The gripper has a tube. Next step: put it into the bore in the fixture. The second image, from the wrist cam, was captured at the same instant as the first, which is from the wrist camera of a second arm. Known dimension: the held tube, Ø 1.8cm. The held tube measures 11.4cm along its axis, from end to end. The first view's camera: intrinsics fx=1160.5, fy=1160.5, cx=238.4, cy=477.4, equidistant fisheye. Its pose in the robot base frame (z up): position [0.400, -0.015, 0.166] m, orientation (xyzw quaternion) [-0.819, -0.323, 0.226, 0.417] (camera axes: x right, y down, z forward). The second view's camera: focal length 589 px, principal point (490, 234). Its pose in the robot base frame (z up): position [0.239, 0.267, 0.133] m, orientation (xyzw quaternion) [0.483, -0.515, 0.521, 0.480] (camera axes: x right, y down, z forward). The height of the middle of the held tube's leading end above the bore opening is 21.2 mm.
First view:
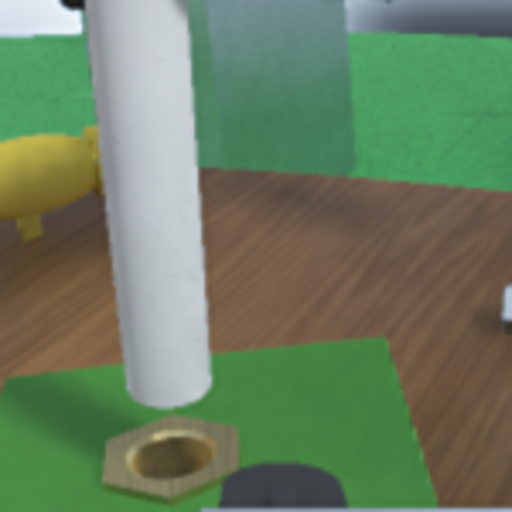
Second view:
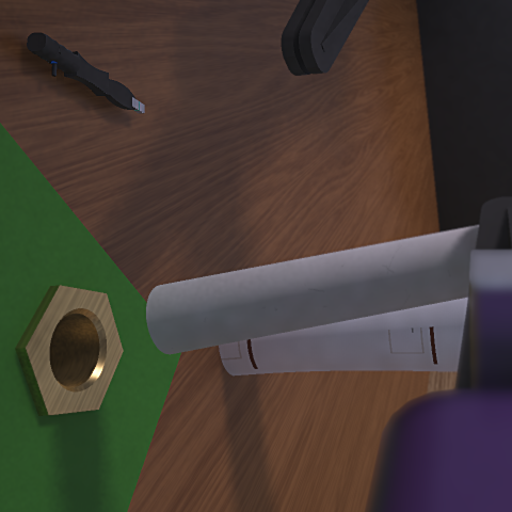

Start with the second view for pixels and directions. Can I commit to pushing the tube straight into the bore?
No. Tilt the tube's tail end 7° toward the bottom of the picture, pivoting on its tip. Move the tube 6.0 mm toward the bottom of the picture and 1.3 mm toward the viewer. Then push it straight in.
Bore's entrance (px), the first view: (171, 453)
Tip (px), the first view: (168, 382)
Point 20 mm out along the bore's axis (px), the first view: (159, 376)
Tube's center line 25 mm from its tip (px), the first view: (159, 280)
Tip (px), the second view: (166, 319)
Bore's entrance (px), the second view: (80, 349)
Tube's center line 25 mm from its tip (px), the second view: (263, 301)
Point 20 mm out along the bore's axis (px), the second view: (158, 343)
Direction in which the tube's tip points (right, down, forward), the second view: [-0.98, 0.19, -0.03]
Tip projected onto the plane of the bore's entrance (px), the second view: (84, 325)
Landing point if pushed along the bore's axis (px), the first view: (181, 466)
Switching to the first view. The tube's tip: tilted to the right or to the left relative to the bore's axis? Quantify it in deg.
3° left
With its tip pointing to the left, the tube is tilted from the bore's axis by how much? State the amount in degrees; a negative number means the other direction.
3
